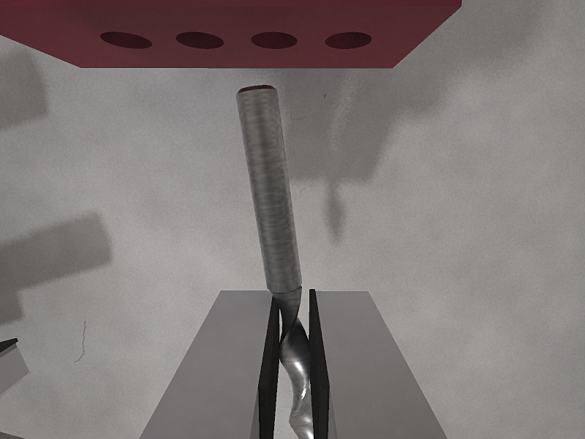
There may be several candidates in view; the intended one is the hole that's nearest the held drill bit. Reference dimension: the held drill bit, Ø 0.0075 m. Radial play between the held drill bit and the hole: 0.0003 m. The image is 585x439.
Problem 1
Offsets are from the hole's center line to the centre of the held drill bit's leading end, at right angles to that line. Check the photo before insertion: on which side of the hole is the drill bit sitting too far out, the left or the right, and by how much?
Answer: The left, 3.3 mm
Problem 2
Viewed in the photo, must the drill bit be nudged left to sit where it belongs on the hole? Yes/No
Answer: No
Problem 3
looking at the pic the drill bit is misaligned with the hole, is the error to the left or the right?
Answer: to the left
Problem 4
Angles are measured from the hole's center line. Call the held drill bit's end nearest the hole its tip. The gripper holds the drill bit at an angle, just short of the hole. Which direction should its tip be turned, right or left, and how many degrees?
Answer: Right, 8 degrees
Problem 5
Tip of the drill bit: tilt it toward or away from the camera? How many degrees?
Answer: Away, 2°
